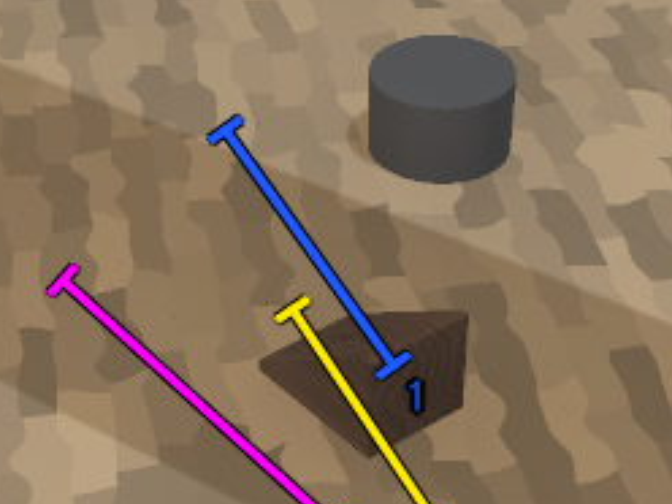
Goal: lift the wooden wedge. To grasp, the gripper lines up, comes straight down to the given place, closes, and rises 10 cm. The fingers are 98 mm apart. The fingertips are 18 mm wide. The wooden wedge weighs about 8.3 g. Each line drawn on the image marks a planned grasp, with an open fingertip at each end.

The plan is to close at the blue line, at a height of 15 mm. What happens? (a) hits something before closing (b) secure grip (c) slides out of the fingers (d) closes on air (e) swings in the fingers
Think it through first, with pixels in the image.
Open fingertips: (225, 129) and (393, 365)
Way in: a finger hits the wooden wedge at (435, 324).
Answer: a
